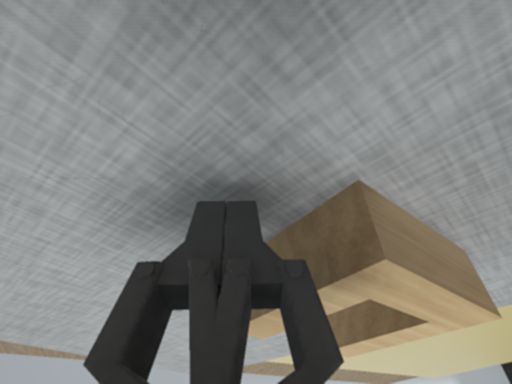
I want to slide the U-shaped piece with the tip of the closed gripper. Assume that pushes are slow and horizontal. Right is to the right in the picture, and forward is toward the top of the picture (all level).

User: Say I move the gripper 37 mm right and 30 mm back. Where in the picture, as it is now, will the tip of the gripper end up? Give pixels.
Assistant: (317, 258)

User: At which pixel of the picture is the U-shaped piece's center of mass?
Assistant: (362, 284)

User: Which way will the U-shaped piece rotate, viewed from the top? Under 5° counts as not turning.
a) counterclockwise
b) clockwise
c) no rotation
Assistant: c

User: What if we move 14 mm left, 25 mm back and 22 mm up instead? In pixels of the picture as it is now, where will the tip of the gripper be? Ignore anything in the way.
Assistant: (194, 305)

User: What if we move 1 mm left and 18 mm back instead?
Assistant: (229, 244)

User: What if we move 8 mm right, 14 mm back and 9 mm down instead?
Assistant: (250, 219)

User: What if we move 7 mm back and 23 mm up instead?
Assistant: (226, 286)
